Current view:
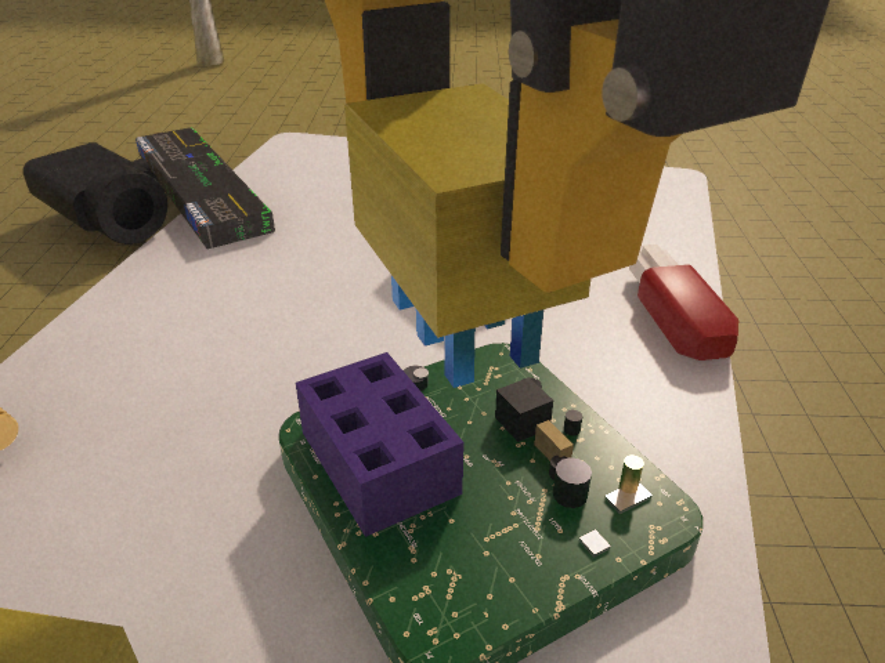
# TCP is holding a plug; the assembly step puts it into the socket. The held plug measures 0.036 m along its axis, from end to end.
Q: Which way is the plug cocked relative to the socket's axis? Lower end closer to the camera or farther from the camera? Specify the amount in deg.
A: 1° farther
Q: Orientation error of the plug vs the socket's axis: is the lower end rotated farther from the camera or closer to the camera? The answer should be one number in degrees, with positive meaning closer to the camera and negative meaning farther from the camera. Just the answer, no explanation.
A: -1
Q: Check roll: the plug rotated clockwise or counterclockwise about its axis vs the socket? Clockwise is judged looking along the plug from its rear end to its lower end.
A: Clockwise
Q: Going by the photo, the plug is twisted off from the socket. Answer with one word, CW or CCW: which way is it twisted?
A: CW
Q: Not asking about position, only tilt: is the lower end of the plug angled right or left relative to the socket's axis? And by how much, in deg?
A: 1° right
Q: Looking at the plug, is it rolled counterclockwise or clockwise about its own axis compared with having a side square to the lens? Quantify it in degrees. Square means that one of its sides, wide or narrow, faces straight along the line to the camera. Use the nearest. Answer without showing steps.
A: 25° counterclockwise
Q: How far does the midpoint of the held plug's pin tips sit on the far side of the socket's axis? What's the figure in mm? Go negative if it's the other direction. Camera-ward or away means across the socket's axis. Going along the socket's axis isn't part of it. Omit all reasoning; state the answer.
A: -11.8
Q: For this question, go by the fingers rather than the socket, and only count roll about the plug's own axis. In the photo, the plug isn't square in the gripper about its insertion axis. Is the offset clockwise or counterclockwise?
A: Clockwise
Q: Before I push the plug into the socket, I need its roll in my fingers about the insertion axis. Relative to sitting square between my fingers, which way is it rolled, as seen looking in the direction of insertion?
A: Clockwise
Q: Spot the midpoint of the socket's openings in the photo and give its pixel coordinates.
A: [375, 410]
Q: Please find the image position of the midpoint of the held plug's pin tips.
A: [461, 329]
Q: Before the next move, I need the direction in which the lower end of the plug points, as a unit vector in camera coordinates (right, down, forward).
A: [0.01, 0.81, 0.59]
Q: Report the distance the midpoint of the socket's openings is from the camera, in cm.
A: 15.6 cm
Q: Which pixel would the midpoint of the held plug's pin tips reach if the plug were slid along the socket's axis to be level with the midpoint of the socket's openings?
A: [458, 447]
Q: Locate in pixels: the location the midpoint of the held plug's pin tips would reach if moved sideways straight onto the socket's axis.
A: [367, 295]
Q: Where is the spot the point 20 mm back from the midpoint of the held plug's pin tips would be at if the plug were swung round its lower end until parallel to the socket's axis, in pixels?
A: [463, 228]
